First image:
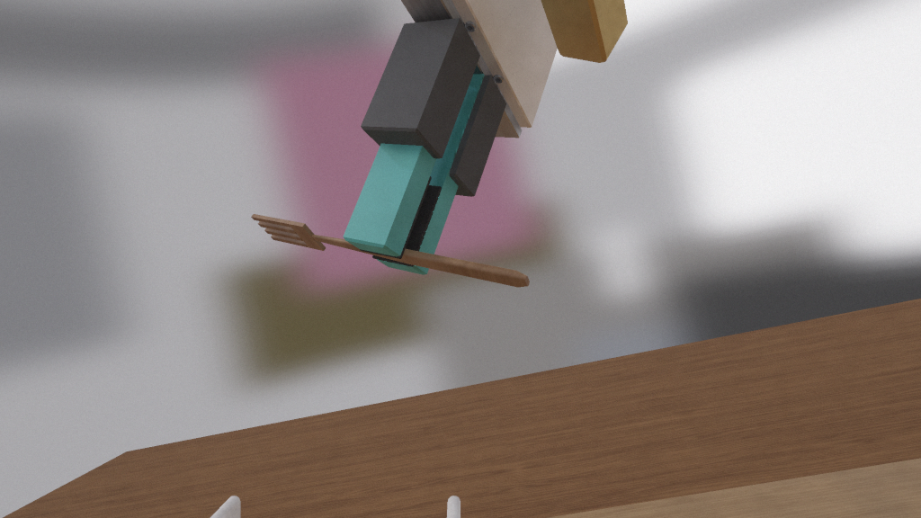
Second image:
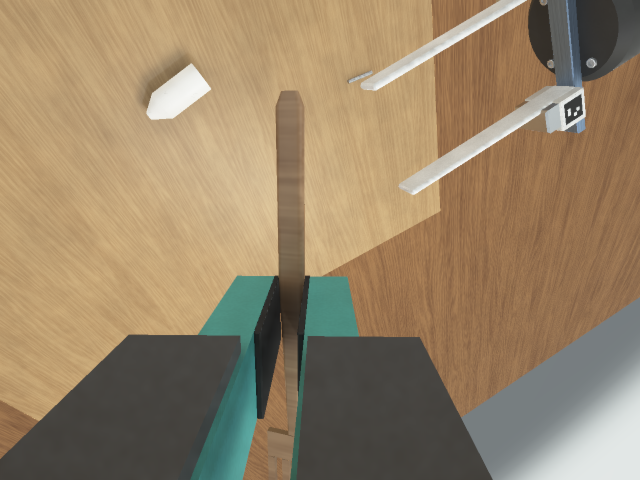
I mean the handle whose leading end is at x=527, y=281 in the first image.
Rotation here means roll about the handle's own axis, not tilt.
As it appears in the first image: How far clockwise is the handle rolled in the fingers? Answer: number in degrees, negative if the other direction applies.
16

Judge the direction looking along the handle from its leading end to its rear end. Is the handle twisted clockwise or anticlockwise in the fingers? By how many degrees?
16° clockwise

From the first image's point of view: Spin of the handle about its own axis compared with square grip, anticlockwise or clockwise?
clockwise
